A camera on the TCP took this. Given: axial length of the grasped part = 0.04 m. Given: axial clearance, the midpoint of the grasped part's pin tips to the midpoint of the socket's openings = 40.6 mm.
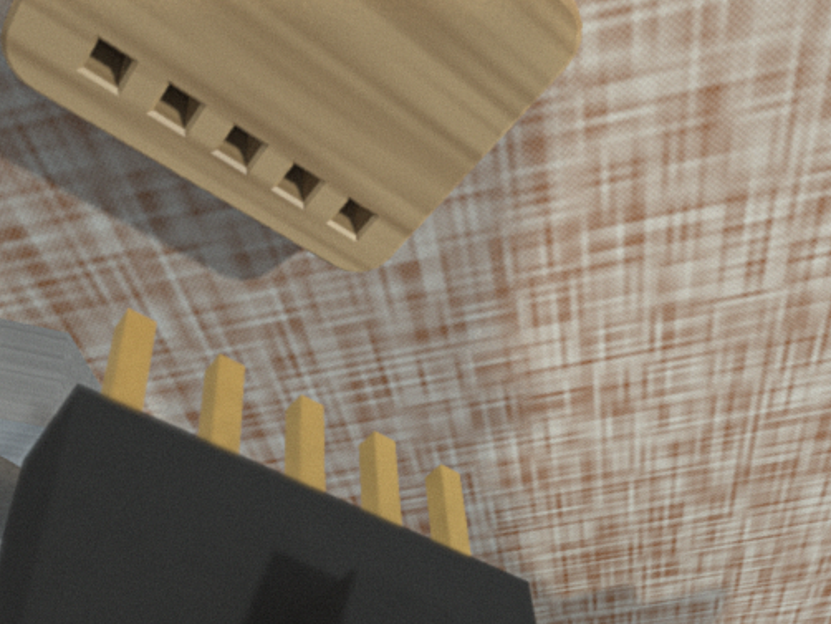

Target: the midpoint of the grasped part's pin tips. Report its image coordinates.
(304, 407)

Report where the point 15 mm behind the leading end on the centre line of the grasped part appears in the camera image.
(304, 544)

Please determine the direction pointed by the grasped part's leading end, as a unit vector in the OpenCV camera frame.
[-0.07, -0.77, 0.64]

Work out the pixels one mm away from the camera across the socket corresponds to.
8.0

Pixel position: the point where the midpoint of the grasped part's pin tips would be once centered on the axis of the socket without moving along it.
(221, 404)

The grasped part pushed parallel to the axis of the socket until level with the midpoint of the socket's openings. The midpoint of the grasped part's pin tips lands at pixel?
(303, 154)

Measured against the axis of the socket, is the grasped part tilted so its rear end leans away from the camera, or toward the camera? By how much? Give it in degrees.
toward, 1 degree
